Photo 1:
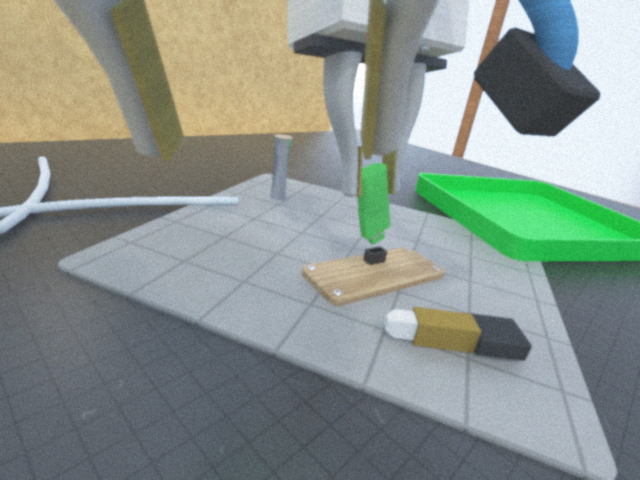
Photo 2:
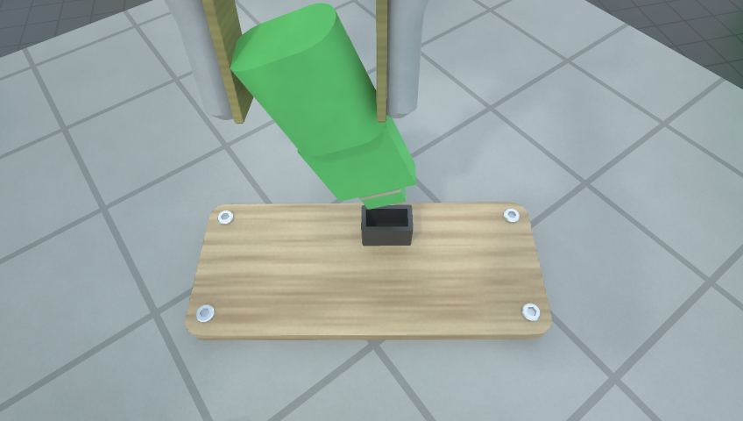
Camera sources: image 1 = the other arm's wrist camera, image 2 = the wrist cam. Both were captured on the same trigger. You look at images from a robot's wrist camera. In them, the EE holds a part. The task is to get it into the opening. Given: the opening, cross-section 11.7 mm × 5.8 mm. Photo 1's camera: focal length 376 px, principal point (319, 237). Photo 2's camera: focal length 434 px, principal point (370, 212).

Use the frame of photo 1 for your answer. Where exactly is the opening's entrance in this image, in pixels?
(376, 250)

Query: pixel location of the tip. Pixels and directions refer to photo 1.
(376, 240)

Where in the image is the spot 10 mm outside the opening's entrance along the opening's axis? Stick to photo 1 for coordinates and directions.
(379, 237)

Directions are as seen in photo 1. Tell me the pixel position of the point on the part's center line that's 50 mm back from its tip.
(370, 175)

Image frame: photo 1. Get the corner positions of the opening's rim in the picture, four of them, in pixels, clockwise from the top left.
(367, 249), (380, 247), (385, 250), (372, 253)

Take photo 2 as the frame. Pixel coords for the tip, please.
(387, 198)

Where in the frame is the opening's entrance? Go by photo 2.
(386, 217)

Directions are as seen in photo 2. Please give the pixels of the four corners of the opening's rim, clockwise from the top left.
(365, 209), (407, 208), (408, 226), (365, 226)

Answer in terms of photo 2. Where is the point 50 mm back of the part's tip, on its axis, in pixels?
(290, 53)

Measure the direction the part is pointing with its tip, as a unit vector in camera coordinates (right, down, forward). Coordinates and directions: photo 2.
[0.37, 0.48, 0.80]

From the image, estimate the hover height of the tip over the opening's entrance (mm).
6.6 mm

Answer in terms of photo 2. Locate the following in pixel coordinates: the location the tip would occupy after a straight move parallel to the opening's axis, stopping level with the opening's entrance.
(386, 211)

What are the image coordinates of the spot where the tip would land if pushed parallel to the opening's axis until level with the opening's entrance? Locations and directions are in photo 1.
(374, 248)

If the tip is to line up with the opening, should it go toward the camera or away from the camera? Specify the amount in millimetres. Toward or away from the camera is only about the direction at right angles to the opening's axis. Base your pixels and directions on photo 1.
toward, 1.4 mm

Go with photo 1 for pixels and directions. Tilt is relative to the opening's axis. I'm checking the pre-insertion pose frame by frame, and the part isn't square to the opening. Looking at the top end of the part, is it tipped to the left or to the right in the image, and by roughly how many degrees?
To the left, about 13°

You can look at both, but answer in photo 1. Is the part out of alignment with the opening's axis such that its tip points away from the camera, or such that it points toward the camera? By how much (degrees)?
away, 16°

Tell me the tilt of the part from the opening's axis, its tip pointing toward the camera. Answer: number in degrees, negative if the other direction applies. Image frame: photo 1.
-16

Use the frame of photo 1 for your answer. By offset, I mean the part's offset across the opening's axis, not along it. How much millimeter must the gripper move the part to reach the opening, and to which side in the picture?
1.5 mm to the right

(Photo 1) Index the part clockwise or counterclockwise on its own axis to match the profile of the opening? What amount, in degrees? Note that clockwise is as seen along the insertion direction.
0°

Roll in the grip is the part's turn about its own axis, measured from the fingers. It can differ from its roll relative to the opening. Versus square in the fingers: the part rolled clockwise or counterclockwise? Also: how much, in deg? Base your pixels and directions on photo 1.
0°

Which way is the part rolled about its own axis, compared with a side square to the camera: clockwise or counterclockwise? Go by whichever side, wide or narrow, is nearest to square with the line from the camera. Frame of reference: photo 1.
counterclockwise

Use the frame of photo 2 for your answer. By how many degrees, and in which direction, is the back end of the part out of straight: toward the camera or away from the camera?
3°, toward the camera

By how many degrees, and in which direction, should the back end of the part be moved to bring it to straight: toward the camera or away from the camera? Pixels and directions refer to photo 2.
3°, away from the camera
